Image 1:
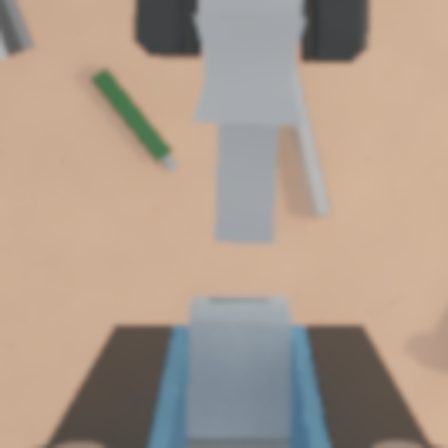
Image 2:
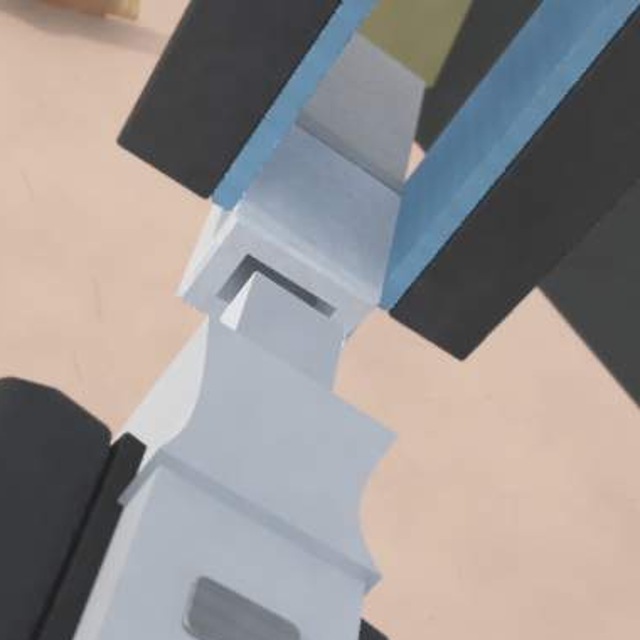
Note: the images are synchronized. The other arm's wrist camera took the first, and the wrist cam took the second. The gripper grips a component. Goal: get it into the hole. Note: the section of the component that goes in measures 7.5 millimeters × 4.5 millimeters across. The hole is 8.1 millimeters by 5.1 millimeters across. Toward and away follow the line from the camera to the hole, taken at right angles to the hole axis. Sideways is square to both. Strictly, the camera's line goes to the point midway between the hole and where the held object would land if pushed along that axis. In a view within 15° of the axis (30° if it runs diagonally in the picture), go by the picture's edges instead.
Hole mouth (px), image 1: (239, 299)
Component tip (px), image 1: (244, 240)
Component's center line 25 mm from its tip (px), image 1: (250, 44)
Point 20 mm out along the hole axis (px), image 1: (240, 147)
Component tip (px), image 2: (284, 319)
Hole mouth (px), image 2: (276, 302)
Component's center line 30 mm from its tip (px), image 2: (203, 608)
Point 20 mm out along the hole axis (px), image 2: (222, 475)
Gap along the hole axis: 8 mm
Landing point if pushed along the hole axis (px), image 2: (303, 256)
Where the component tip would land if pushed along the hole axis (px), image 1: (244, 305)
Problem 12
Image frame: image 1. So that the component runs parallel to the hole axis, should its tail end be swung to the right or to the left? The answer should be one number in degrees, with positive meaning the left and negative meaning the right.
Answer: 1
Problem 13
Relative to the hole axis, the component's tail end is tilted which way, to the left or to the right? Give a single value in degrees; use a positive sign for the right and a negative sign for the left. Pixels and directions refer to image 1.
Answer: 1
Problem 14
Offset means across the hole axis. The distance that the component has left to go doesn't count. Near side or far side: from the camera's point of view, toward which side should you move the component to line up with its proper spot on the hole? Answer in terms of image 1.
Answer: Far side
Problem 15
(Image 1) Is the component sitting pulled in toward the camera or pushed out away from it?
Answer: Pulled in toward the camera, 5 mm.
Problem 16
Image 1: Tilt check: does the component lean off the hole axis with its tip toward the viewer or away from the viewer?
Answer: Away
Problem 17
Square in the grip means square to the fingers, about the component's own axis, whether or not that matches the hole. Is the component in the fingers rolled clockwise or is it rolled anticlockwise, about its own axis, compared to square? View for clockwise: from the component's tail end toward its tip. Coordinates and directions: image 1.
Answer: Anticlockwise
